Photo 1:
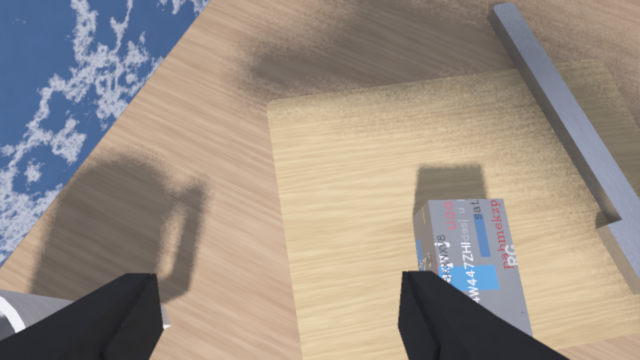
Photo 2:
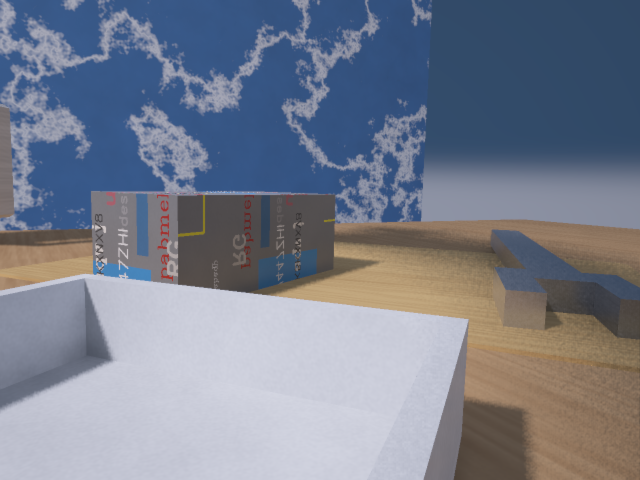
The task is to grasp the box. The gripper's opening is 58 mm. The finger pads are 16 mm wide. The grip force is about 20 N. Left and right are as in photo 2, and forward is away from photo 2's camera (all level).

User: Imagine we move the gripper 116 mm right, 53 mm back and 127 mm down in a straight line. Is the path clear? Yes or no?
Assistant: No
